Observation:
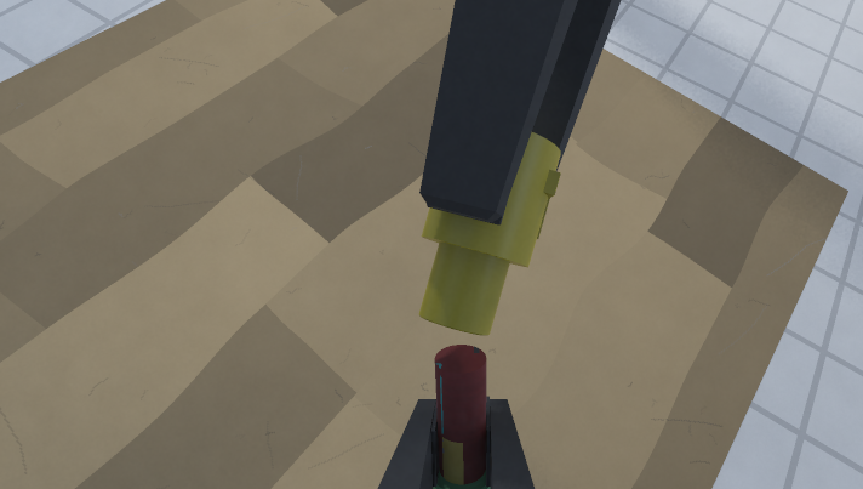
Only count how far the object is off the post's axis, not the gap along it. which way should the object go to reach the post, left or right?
right
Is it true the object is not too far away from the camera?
Yes
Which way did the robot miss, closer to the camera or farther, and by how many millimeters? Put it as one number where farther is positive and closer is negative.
-3.1 mm
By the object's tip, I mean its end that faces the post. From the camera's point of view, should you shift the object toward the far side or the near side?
The far side
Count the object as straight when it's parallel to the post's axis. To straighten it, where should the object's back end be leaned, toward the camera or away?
It should be leaned toward the camera.
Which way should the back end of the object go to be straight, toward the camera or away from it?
Toward the camera, by 23.2°.
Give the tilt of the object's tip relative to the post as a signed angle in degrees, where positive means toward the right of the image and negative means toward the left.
-17.2°
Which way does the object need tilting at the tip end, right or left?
Right
